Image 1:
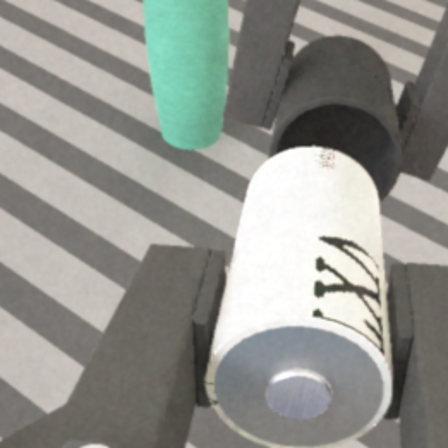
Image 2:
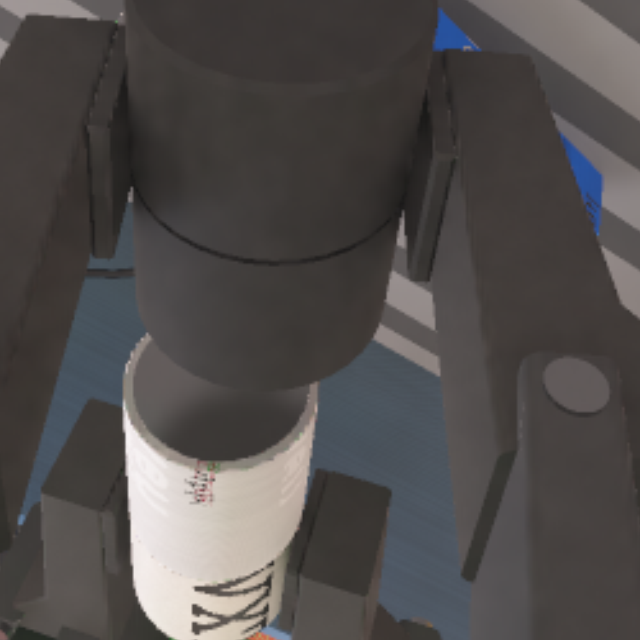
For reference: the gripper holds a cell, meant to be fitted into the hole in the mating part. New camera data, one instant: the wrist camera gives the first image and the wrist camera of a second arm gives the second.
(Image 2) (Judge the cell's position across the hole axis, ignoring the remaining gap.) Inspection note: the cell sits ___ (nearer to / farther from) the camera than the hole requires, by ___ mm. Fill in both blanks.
Farther from, 1 mm
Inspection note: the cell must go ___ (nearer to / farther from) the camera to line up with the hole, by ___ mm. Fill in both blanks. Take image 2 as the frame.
Nearer to, 1 mm
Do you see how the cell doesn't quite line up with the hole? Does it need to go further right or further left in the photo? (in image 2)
It needs to go further right.
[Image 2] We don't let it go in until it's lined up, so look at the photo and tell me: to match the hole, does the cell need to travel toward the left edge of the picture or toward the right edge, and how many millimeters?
Toward the right edge, 4 mm
